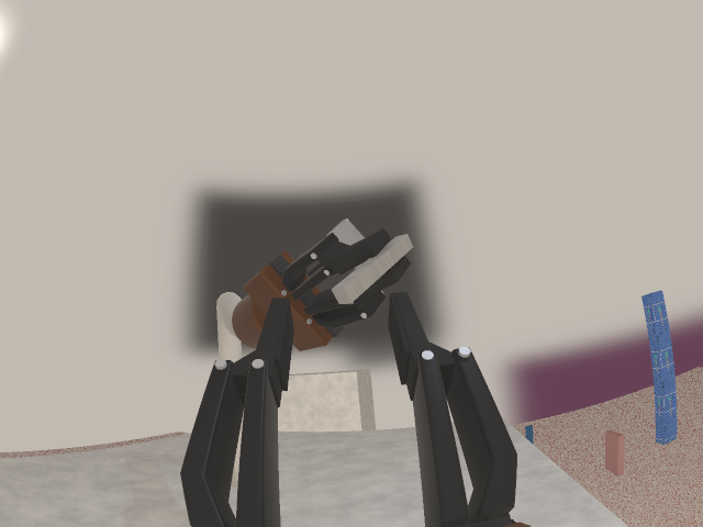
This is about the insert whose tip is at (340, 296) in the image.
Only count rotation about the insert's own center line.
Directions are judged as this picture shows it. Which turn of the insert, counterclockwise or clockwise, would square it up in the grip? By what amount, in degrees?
Counterclockwise, 11.4°
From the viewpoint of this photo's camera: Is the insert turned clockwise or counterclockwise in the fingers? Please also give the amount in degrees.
Clockwise, 11.4°
